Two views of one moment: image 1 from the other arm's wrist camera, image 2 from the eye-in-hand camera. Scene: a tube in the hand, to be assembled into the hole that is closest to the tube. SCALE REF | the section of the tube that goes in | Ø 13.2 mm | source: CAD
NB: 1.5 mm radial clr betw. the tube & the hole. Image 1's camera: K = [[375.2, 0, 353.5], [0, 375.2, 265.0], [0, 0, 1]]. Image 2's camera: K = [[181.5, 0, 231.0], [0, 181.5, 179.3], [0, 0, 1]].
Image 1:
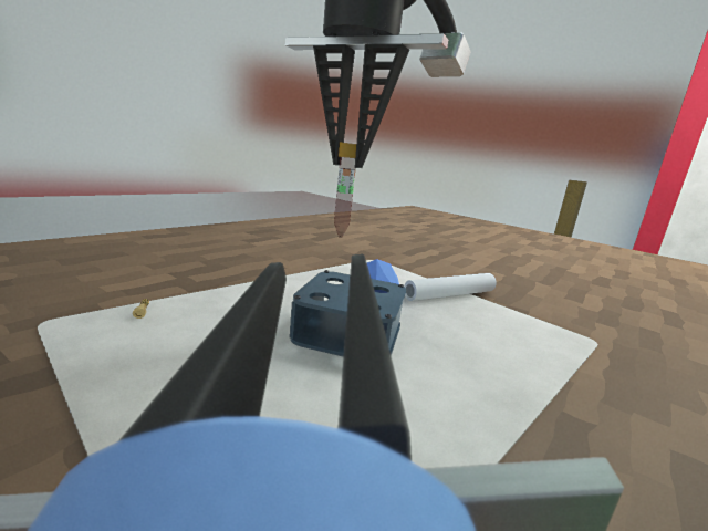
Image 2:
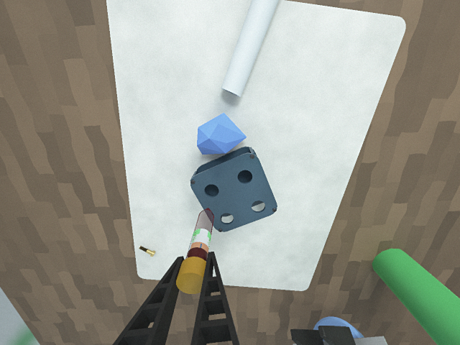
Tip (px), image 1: (340, 236)
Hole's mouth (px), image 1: (335, 280)
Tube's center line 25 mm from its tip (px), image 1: (343, 207)
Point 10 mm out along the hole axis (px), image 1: (336, 270)
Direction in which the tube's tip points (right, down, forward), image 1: [-0.11, 0.95, 0.29]
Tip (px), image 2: (208, 209)
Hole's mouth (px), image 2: (211, 190)
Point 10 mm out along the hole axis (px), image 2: (210, 194)
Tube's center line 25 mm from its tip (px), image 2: (204, 226)
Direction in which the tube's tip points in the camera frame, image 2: [0.00, -0.37, 0.93]
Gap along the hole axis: 39 mm
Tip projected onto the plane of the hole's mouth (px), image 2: (212, 190)
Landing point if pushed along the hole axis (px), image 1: (335, 281)
